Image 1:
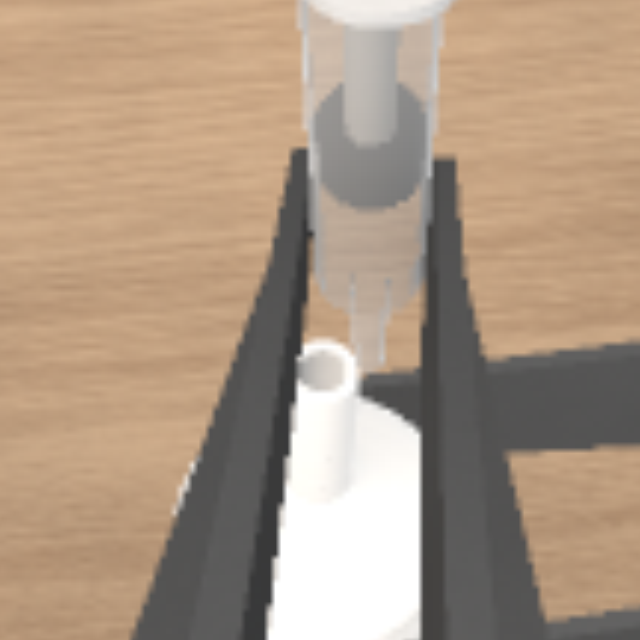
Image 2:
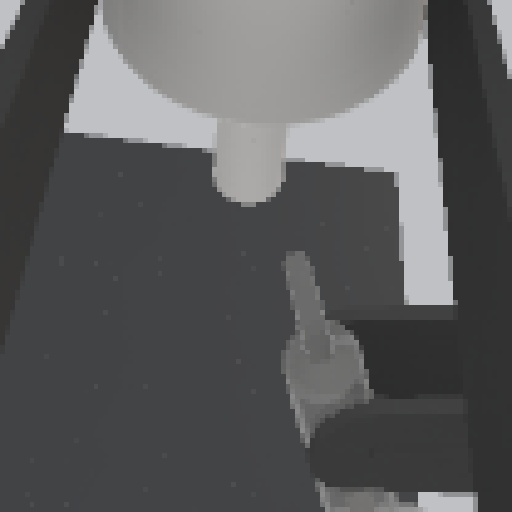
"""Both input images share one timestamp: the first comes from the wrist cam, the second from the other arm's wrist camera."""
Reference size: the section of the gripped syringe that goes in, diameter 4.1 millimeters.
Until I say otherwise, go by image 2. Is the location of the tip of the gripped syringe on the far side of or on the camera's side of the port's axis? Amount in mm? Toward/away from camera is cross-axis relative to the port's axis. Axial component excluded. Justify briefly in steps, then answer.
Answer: Image 2: tip at (296, 263), port at (247, 173)
Image 1: tip at (369, 359), port at (322, 371)
Let g be the gap along the axis, d the offset away from image 2's camera, and s the offset to the right in image 2
s ≈ 7.4 mm
In image 2 it looks 9.9 mm out along the axis: 0.64 g - 0.77 d + 0.03 s = 9.9
In image 1 it looks 5.2 mm across the axis (right is positive): -0.98 d + 0.22 s = 5.2
Solving: g = 10.7 mm, d = -3.6 mm
Answer: 3.6 mm to the camera's side
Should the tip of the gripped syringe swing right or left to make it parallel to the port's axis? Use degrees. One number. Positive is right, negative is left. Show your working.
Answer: Tip at (296, 263)
50 mm back along its center line: (349, 462)
If it were straight, that would be at (268, 491)
The difference has a component of 78.6 px right
At about 6.79 px/mm, that's 78.6 / 6.79 = 11.6 mm
Its rear end leans asin(11.6 / 50) = 13° that way, so its tip points left
Answer: 13
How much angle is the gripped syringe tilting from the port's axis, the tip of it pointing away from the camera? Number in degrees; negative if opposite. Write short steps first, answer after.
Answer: Tip at (296, 263)
50 mm back along its center line: (349, 462)
If it were straight, that would be at (268, 491)
The difference has a component of 33.0 px away from the camera
At about 7.27 px/mm, that's 33.0 / 7.27 = 4.5 mm
Its rear end leans asin(4.5 / 50) = 5° that way, so its tip points towards the camera
Answer: -5
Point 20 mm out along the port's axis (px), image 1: (327, 257)
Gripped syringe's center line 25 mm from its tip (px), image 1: (369, 253)
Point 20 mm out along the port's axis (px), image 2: (238, 277)
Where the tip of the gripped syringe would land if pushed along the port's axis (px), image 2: (303, 205)
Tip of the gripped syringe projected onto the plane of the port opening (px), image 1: (365, 418)
